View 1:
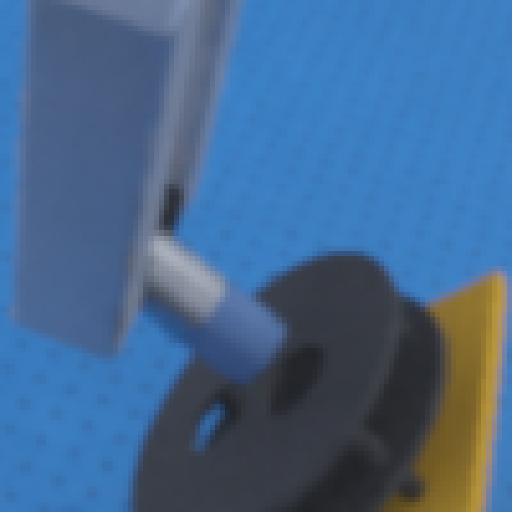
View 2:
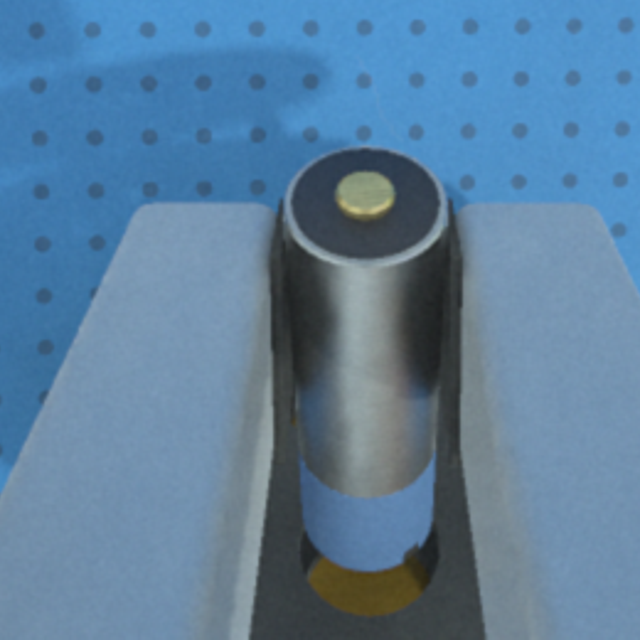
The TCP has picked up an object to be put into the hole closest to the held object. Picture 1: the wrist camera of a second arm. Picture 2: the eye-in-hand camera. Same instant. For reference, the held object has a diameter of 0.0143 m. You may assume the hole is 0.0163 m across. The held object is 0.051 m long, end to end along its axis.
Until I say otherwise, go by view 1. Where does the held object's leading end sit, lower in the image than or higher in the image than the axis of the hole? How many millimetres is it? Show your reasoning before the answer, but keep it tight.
Tip at (259, 353), hole at (291, 380)
Gap along the axis ≈ 8.9 mm
Pushed straight in, it lands at (292, 380)
Its miss has a component of 0.1 px down in the image
Scale that way ≈ 5.32 px/mm
Offset = 0.1 / 5.32 = 0.0 mm
=> 0.0 mm

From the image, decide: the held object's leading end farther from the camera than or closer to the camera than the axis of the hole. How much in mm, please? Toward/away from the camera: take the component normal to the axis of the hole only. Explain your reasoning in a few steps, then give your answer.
View 1: tip at (259, 353), hole at (291, 380)
View 2: tip at (367, 511), hole at (369, 544)
Let g be the gap along the axis, d the offset away from view 1's camera, and s the offset downward in view 1
s ≈ 0.0 mm
In view 1 it looks 7.8 mm out along the axis: 0.88 g + 0.47 d = 7.8
In view 2 it looks -0.2 mm across the axis (right is positive): 0.6 d - 0.8 s = -0.2
Solving: g = 9.0 mm, d = -0.3 mm
=> 0.3 mm closer

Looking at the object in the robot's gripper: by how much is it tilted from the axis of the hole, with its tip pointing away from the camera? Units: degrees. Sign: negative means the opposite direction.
-4

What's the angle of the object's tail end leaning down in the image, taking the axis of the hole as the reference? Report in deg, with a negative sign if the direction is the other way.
3

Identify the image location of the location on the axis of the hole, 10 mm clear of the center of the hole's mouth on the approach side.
(255, 349)

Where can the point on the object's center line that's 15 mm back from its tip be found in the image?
(198, 306)

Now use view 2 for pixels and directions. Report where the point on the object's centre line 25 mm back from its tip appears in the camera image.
(366, 375)

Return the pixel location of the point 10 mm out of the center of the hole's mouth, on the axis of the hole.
(368, 505)

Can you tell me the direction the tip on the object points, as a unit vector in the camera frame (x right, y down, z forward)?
[0.03, 0.76, 0.65]

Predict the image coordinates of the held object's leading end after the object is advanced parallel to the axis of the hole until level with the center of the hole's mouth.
(367, 546)

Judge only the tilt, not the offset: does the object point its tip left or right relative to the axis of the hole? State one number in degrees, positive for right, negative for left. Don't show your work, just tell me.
0
